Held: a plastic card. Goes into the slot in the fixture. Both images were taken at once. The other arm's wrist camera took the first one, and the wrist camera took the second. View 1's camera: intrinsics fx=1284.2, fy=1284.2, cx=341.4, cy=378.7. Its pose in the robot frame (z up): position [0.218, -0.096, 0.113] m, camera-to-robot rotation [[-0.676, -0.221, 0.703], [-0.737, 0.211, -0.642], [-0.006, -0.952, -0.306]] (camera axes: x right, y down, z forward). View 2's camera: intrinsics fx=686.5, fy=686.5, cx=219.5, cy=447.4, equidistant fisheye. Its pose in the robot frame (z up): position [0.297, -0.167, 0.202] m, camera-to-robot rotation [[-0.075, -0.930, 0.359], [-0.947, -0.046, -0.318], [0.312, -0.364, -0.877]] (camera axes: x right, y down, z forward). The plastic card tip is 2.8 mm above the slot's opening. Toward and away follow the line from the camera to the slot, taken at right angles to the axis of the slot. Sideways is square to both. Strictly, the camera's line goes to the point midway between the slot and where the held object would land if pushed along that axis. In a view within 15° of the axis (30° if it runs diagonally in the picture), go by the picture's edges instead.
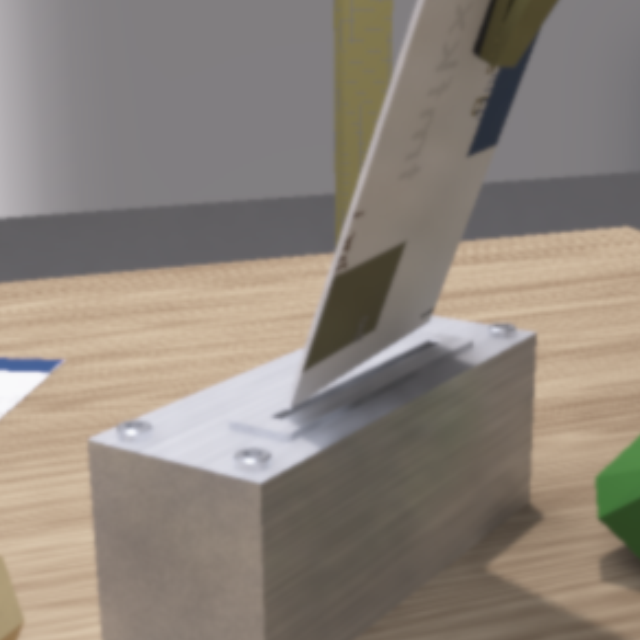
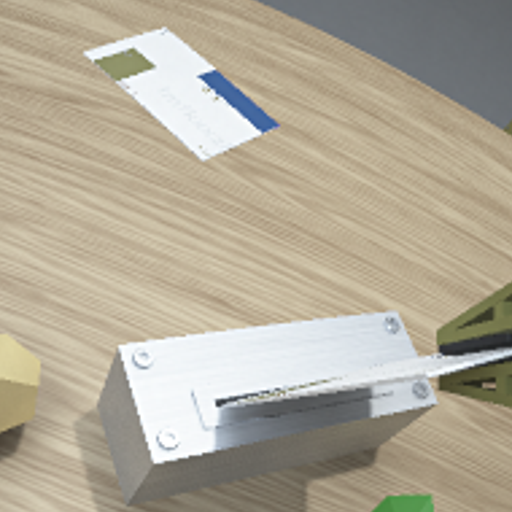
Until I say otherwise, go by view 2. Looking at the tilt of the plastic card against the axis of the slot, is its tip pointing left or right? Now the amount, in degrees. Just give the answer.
left, 17 deg

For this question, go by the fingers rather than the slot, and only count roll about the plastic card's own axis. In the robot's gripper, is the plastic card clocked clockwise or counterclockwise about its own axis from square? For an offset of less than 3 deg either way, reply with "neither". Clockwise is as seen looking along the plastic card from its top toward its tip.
counterclockwise

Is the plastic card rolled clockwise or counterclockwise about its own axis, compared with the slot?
counterclockwise

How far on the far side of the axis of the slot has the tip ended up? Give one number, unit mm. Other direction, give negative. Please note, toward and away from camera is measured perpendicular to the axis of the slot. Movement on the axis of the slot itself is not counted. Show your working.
View 2: tip at [305, 385], slot at [301, 388]
View 1: tip at [363, 361], slot at [362, 375]
Let g be the gap along the axis, d the offset away from view 2's camera, and s the offset to the right in view 2
s ≈ 0.2 mm
In view 2 it looks 1.6 mm out along the axis: 0.6 g + 0.8 d = 1.6
In view 1 it looks 2.6 mm out along the axis: 0.95 g + 0.3 d - 0.01 s = 2.6
Solving: g = 2.8 mm, d = -0.1 mm
Answer: -0.1

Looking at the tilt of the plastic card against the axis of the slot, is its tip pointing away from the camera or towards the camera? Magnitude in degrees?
away, 12 deg

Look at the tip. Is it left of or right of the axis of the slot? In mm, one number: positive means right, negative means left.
0.2
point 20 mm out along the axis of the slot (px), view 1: [362, 270]
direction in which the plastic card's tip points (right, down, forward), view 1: [-0.29, 0.82, 0.49]
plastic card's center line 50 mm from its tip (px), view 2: [413, 366]
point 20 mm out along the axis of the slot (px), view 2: [331, 356]
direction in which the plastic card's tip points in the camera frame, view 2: [-0.38, 0.00, 0.92]
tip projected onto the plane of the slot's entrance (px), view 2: [301, 389]
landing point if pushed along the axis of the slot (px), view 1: [363, 375]
